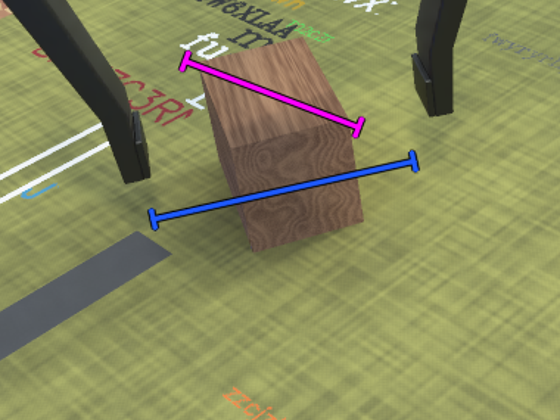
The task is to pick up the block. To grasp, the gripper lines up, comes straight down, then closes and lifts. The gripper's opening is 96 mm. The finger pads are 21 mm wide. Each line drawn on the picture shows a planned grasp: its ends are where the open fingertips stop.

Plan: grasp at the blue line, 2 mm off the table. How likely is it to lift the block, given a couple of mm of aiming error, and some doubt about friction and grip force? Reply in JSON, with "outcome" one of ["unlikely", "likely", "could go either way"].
{"outcome": "likely"}
